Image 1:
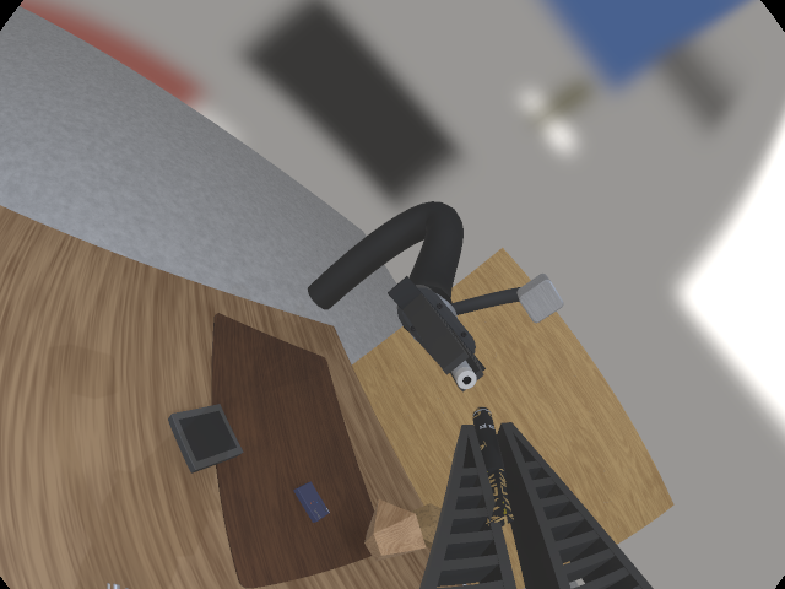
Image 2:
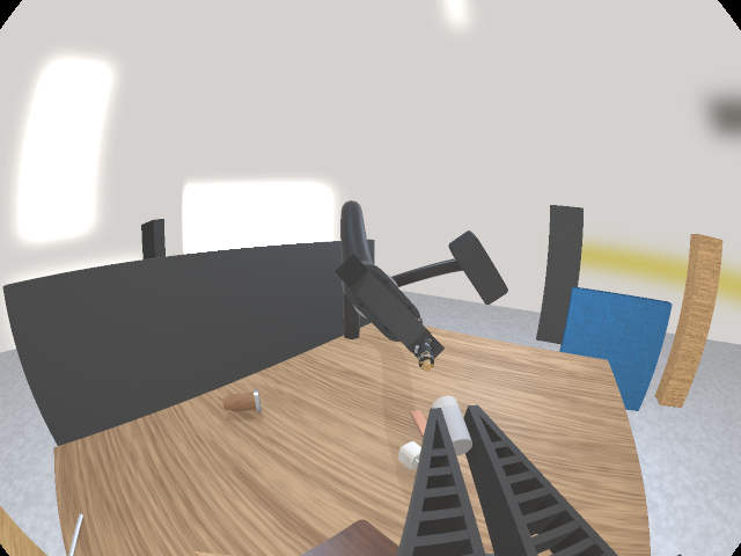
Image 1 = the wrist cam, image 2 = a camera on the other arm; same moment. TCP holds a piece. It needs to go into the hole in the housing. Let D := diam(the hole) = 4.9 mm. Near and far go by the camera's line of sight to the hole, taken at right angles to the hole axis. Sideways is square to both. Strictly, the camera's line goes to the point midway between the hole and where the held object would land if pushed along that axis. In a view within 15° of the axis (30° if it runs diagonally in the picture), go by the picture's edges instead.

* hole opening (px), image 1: [467, 380]
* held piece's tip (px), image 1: [480, 409]
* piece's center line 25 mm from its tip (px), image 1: [486, 440]
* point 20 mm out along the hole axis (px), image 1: [476, 396]
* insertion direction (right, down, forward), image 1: [0.00, -0.15, 0.99]
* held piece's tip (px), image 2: [427, 368]
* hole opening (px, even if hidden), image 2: [444, 404]
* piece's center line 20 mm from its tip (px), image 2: [424, 350]
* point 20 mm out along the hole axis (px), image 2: [434, 375]
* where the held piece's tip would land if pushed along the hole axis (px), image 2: [439, 407]
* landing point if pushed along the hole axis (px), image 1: [466, 384]
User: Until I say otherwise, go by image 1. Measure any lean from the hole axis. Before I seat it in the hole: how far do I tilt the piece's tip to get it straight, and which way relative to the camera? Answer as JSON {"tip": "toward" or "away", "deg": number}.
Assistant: {"tip": "toward", "deg": 5.6}
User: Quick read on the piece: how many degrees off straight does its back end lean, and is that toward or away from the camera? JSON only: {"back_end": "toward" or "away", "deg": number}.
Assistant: {"back_end": "toward", "deg": 5.6}
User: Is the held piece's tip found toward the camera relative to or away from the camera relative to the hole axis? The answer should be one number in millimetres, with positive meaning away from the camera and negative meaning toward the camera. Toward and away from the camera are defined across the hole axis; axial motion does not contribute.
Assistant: +2.1
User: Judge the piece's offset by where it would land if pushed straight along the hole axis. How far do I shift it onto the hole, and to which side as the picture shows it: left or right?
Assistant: 1.4 mm to the right
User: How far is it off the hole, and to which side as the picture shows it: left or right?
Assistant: 1.4 mm to the left
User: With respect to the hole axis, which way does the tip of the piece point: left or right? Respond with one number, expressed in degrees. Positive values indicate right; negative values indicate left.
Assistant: +8.4
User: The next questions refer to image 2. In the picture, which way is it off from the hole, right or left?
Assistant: left
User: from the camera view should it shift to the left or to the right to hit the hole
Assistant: to the right
